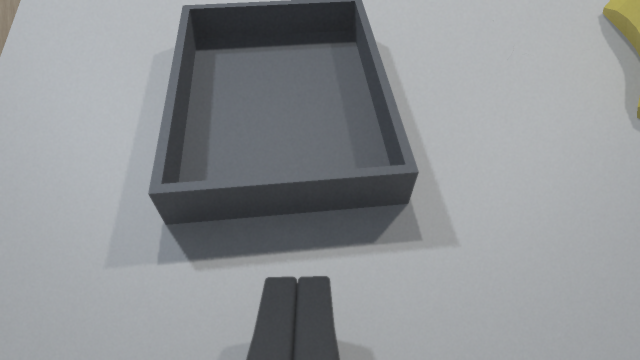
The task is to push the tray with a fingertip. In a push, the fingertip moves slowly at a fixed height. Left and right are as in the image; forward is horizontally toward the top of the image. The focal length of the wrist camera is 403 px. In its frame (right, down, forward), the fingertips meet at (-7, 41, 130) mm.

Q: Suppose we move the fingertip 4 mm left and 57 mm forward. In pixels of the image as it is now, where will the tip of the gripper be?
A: (292, 168)

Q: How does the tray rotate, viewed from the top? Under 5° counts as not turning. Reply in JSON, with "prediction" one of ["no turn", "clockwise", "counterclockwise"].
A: {"prediction": "no turn"}

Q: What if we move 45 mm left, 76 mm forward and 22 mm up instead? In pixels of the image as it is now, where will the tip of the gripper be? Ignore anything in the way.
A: (187, 94)
